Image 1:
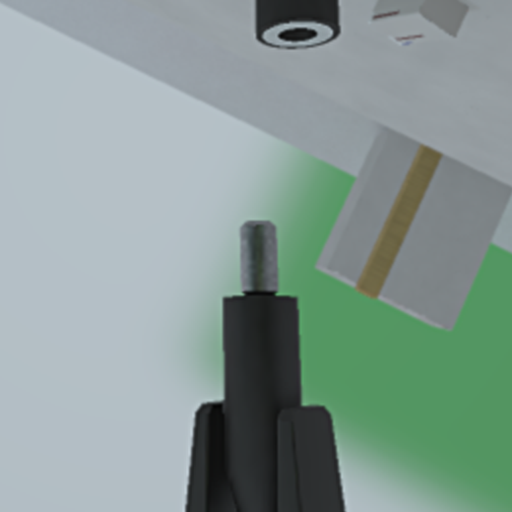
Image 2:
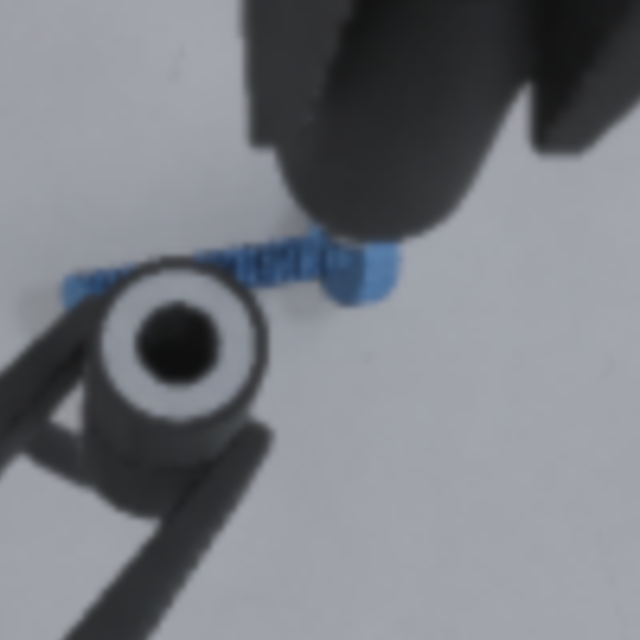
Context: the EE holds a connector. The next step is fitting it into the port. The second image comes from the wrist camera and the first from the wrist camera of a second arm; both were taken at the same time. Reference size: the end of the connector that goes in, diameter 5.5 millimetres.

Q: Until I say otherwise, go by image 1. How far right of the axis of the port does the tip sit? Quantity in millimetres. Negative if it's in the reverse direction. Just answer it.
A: -6.7
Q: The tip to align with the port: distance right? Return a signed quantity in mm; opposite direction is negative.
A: 6.7
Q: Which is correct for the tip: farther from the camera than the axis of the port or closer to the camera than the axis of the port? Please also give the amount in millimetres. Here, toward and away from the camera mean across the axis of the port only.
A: 5.6 mm farther
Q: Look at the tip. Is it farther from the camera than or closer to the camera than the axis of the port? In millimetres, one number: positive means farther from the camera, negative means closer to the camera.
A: 5.6
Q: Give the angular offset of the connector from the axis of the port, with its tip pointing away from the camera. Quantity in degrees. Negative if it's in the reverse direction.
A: 1
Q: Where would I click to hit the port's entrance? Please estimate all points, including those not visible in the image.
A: [297, 34]
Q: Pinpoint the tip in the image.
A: [257, 222]
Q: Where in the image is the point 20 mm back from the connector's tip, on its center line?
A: [261, 361]
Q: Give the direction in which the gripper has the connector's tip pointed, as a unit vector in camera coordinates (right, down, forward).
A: [0.00, -0.97, 0.25]
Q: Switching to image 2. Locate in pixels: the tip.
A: [355, 204]
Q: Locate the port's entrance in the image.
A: [178, 344]
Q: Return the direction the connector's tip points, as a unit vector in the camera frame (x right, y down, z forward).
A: [0.02, 0.13, 0.99]
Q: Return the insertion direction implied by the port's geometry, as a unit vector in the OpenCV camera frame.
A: [0.01, 0.14, 0.99]
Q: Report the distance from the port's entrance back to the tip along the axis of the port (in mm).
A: 27.1
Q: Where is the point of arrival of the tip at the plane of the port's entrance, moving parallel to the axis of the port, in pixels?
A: [305, 326]
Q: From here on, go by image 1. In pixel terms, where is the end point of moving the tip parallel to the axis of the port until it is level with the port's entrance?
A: [253, 49]
